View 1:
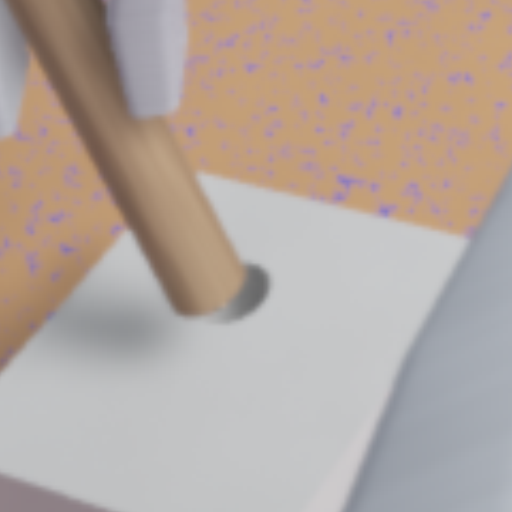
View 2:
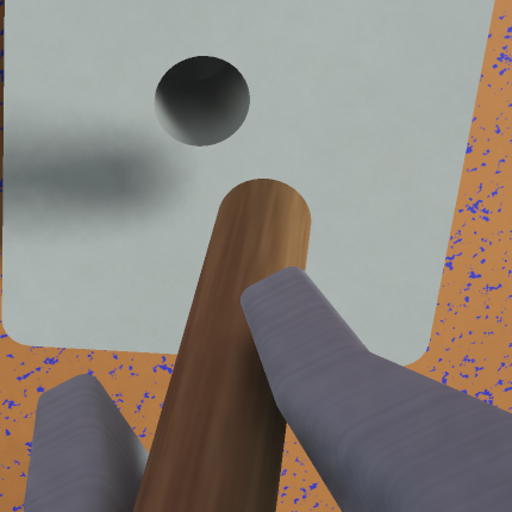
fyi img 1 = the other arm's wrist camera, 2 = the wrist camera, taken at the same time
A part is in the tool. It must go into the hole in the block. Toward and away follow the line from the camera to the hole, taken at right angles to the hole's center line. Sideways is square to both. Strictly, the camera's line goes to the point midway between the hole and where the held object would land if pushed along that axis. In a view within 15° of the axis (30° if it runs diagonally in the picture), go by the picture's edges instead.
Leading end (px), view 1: (210, 290)
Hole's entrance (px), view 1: (231, 293)
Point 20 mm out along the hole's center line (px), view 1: (197, 194)
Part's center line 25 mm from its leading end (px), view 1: (139, 157)
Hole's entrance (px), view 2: (201, 101)
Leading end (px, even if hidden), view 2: (264, 219)
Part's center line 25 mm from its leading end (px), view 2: (244, 318)
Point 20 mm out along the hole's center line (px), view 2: (209, 160)
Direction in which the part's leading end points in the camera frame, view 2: [0.26, -0.45, 0.86]
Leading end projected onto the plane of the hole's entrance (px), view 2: (255, 177)
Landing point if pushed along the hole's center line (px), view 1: (233, 356)
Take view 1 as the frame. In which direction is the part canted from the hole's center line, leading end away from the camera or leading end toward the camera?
Toward
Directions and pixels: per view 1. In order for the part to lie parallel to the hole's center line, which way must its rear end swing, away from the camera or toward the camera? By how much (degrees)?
7° toward
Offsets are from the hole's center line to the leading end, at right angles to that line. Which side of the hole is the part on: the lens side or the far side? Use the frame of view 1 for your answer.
the lens side
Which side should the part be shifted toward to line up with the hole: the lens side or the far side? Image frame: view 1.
the far side
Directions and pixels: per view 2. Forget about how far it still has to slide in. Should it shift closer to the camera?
Yes
